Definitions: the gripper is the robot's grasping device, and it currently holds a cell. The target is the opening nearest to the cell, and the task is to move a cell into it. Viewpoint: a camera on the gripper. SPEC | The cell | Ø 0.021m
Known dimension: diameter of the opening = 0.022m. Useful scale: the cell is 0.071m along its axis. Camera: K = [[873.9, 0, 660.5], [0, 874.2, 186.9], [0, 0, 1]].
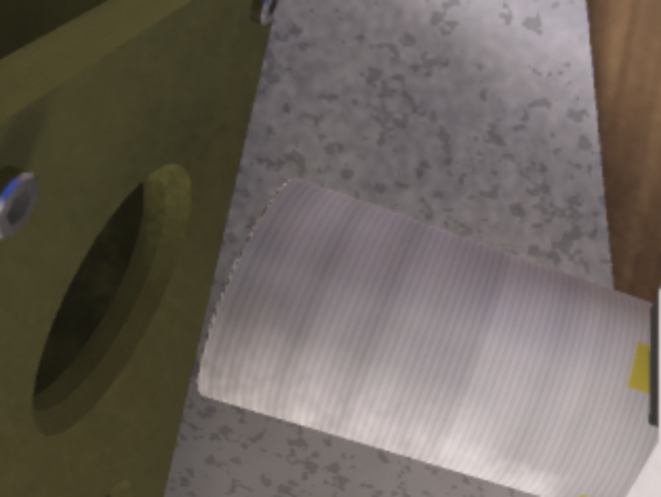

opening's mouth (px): (121, 295)
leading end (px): (249, 282)
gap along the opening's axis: 9.8 mm
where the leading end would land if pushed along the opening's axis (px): (140, 246)
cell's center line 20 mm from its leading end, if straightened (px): (458, 350)

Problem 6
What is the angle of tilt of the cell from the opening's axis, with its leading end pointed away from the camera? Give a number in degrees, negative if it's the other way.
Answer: 0

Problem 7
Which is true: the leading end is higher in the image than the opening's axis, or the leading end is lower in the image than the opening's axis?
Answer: higher

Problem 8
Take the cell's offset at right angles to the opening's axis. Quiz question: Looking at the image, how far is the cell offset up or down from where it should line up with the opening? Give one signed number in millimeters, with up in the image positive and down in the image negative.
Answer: +4.5 mm

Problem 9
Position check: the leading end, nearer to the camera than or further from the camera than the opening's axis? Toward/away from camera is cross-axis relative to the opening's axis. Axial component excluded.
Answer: nearer
